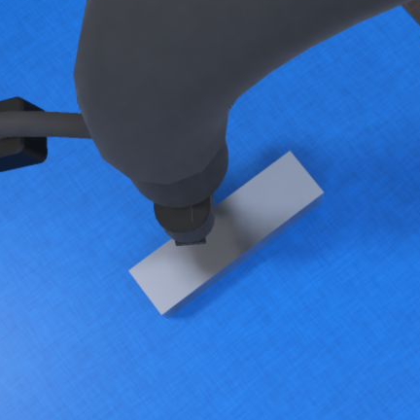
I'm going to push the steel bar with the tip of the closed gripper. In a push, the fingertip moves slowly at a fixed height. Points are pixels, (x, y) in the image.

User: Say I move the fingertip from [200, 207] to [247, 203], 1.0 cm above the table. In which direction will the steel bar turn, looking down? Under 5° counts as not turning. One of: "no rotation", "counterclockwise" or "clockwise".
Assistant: clockwise
